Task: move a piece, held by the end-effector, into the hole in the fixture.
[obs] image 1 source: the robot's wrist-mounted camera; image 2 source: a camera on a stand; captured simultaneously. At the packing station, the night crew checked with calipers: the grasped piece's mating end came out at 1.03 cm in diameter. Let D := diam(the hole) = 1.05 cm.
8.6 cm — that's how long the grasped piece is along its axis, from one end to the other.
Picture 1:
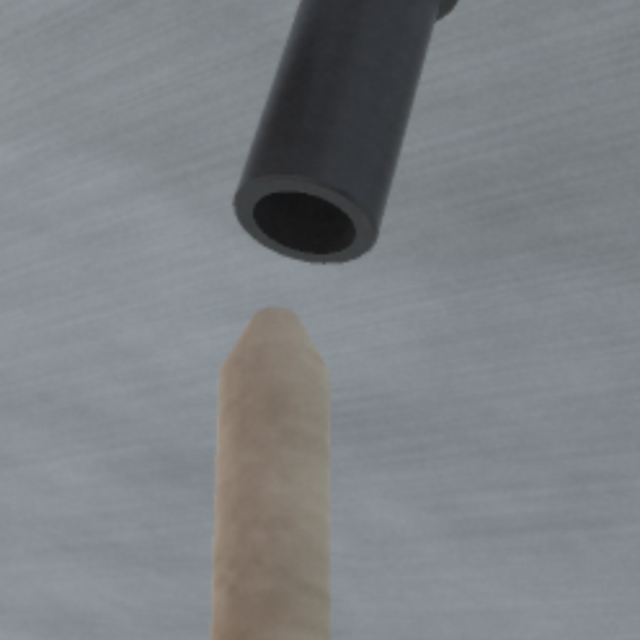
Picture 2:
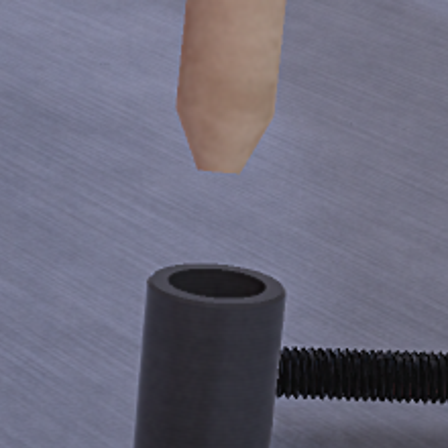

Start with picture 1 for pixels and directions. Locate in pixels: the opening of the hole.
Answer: x=304, y=223
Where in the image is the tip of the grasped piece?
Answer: x=275, y=319
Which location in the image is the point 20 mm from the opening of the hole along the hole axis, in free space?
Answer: x=253, y=395
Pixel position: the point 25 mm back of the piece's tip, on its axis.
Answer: x=271, y=563
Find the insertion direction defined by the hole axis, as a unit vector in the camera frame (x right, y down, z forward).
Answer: [0.24, -0.90, 0.36]
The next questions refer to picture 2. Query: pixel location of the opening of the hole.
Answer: x=216, y=283
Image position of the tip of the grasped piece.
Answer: x=218, y=171
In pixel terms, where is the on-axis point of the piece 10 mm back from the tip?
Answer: x=228, y=74
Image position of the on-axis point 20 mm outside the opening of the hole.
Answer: x=234, y=97
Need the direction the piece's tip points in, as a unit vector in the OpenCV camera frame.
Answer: [-0.09, 0.98, 0.18]
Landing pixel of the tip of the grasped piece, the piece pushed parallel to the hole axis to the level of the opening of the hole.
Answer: x=208, y=282
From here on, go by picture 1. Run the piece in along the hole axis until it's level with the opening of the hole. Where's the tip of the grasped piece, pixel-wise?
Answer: x=305, y=218
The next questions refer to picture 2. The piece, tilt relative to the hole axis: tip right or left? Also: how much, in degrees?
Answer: 0 degrees
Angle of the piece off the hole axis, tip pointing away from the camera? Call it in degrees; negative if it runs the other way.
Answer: -13
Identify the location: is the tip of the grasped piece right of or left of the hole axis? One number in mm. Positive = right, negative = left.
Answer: -0.9
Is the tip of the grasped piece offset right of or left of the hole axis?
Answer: Left
